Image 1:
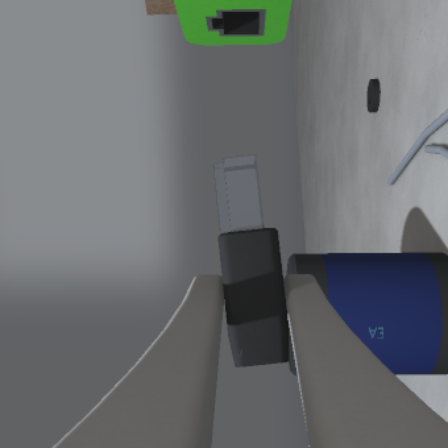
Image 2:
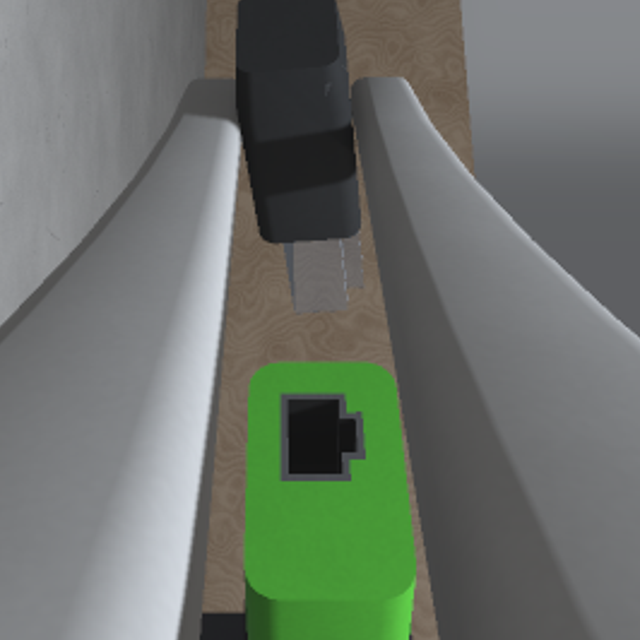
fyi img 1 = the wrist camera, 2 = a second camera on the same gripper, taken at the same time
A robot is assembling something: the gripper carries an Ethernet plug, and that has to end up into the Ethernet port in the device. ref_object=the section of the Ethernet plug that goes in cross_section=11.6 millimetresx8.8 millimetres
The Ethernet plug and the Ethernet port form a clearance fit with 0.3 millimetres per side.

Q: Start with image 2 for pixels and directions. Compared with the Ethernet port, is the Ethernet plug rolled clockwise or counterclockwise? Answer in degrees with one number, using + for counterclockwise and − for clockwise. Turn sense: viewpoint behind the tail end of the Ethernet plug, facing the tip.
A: 0

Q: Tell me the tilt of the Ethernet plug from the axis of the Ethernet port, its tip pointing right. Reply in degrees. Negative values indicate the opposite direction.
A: 5

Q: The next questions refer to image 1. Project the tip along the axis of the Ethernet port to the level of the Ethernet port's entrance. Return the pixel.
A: x=238, y=29

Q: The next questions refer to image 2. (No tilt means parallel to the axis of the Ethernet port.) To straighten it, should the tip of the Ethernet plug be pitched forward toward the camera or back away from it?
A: The tip should be pitched forward toward the camera.

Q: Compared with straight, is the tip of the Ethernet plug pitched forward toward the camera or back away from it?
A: The tip is pitched back away from the camera.

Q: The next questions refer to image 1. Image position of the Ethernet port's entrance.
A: x=241, y=23

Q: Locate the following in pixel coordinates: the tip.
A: x=239, y=163

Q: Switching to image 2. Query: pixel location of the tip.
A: x=319, y=275

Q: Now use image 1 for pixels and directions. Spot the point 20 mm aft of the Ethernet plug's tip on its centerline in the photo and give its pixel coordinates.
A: x=250, y=259

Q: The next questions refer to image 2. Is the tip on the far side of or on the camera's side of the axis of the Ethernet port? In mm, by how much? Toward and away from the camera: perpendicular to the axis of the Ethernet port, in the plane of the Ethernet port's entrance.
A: 3.5 mm to the far side

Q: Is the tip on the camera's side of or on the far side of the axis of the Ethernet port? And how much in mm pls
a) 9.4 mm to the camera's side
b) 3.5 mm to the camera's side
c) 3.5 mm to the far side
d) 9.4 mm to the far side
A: c

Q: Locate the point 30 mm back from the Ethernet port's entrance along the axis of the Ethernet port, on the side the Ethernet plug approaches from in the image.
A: x=316, y=279

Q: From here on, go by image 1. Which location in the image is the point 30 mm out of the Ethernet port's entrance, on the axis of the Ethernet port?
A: x=242, y=174

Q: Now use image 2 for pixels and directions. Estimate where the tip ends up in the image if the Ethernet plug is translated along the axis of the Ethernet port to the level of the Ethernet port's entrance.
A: x=317, y=414

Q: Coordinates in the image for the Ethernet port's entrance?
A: x=314, y=435
